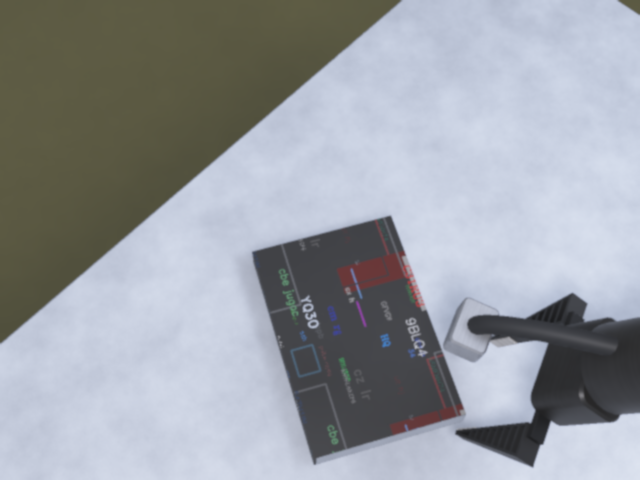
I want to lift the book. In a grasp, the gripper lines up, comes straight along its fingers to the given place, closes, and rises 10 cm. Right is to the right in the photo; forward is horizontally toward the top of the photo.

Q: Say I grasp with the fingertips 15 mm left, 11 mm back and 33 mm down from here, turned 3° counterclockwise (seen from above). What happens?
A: It slips out as the fingers close.
